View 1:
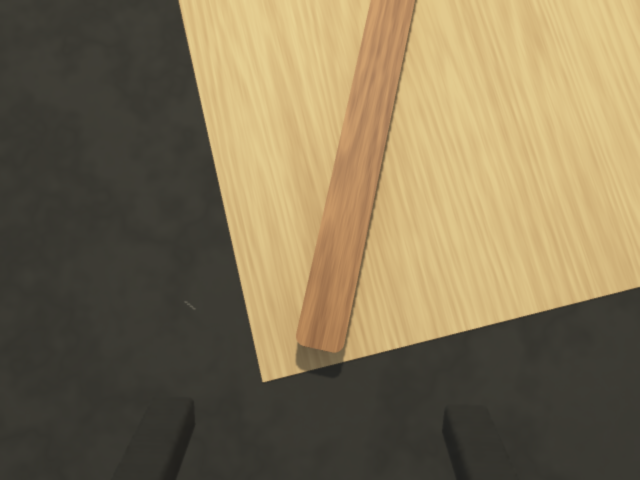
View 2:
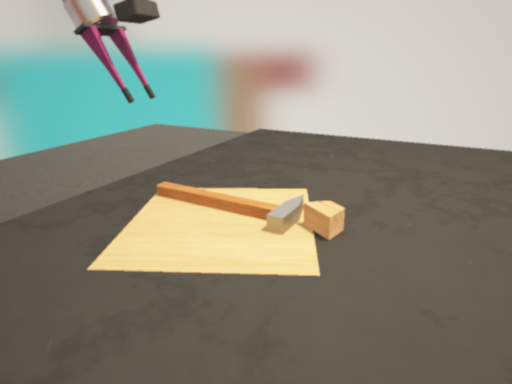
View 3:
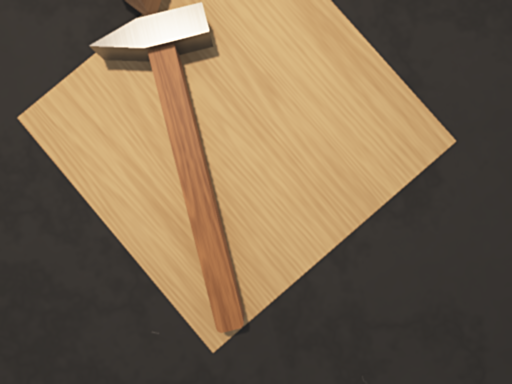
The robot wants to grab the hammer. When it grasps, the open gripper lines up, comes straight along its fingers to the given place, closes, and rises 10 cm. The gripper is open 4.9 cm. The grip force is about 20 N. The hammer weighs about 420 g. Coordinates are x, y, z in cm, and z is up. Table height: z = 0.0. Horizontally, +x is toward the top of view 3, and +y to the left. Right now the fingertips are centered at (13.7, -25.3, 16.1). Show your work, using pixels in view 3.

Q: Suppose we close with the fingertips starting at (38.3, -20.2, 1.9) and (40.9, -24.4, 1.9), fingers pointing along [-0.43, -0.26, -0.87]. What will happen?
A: Open fingertips: (178, 41) and (229, 10)
Their height above the table: 1.9 cm
Way in: a finger hits the hammer at (164, 35).
Answer: A finger hits the hammer on the way in.
